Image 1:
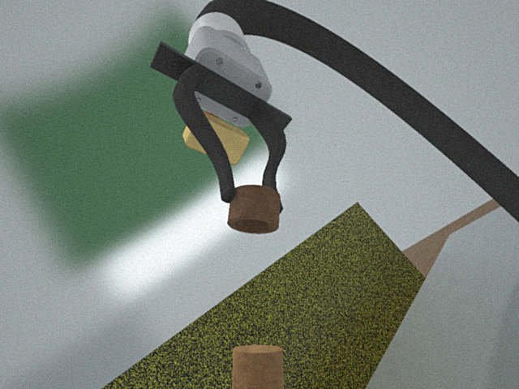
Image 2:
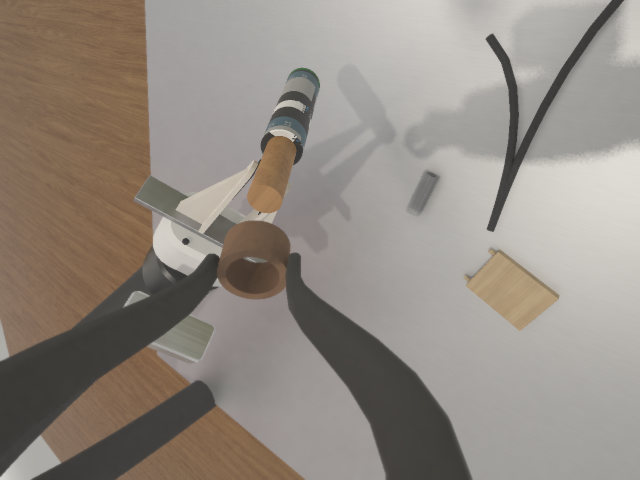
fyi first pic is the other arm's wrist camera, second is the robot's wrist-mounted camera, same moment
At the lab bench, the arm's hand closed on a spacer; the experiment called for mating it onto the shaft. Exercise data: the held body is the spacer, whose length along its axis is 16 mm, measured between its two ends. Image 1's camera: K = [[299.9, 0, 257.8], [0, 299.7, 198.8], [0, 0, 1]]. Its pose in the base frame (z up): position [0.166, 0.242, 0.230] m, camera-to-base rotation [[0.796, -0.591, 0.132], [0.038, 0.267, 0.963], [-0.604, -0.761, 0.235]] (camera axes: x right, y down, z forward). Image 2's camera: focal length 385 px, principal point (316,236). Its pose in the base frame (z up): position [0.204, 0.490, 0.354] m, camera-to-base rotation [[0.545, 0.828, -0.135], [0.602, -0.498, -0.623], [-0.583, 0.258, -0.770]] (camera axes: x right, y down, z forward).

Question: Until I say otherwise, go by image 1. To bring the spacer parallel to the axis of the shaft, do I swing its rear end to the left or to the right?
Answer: left

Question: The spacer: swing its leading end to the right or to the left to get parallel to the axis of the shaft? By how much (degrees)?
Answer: right, 4°
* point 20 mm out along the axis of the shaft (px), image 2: (255,225)
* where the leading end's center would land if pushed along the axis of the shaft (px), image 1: (252,341)
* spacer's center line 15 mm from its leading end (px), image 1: (255,197)
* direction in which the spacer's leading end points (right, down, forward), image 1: [-0.08, 0.91, -0.41]
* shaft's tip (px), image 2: (264,199)
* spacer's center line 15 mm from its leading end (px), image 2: (253,274)
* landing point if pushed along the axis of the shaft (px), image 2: (281,171)

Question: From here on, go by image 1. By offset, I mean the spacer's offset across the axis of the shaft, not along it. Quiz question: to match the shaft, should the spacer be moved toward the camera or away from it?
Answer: Toward it
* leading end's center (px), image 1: (252,226)
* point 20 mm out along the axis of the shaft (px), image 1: (257,290)
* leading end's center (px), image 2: (257,245)

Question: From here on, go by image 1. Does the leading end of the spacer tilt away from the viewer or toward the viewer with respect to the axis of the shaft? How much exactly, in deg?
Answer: toward, 6°
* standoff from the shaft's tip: 50.0 mm
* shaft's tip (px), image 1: (257,348)
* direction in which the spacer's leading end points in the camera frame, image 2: [-0.01, -0.66, 0.75]
